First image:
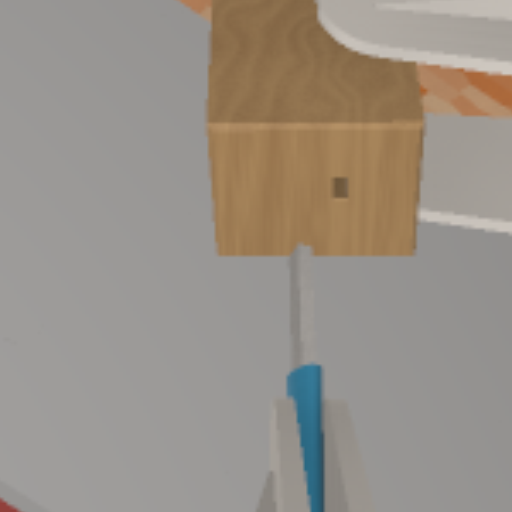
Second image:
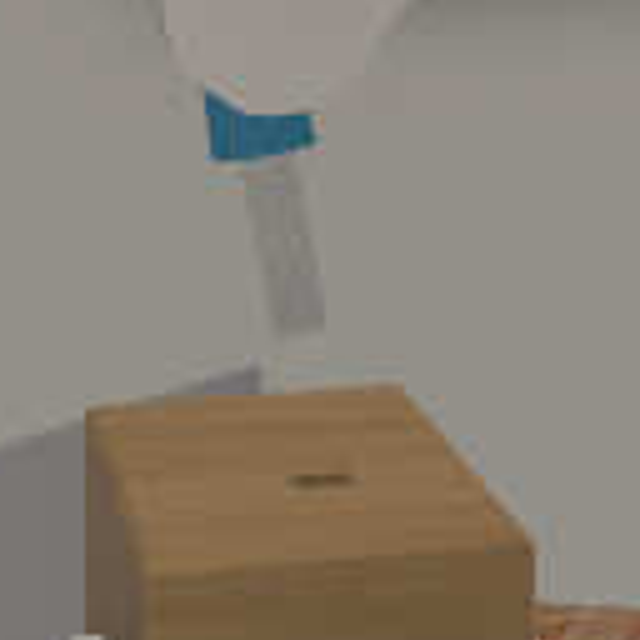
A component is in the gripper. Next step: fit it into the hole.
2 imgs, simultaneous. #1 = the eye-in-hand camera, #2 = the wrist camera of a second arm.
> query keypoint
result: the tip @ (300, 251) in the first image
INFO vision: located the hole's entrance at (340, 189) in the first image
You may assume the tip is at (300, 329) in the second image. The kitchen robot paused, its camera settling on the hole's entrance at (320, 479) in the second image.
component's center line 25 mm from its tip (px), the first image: (307, 466)
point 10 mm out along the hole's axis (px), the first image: (344, 253)
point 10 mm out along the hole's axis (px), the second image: (319, 351)
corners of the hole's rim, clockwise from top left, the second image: (289, 475), (344, 471), (352, 482), (296, 487)
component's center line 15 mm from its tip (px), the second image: (264, 153)
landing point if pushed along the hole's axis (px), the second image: (301, 447)
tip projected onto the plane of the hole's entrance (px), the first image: (298, 188)
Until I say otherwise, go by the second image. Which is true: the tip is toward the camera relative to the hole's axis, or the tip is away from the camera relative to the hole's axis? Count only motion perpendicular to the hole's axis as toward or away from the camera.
away
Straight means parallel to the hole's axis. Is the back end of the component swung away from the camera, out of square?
No
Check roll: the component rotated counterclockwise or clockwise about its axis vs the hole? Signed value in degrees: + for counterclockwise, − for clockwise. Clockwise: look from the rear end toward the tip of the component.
-16.5
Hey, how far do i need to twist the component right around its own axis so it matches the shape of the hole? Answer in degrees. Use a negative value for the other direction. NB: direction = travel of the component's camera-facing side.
16.5
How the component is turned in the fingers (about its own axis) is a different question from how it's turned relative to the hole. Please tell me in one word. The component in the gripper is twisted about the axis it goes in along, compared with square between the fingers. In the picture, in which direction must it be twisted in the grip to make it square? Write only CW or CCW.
CCW
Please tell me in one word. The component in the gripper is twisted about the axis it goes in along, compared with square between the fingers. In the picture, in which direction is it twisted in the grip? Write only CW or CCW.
CW
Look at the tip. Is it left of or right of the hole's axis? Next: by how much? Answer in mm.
left, 1.5 mm
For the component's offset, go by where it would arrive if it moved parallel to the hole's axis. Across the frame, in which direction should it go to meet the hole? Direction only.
right
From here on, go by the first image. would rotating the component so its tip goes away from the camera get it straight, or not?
yes
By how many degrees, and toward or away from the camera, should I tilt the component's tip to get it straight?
11.5 degrees, away from the camera.
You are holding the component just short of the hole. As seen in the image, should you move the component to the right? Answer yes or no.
Yes
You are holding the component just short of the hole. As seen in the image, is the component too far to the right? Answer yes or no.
No
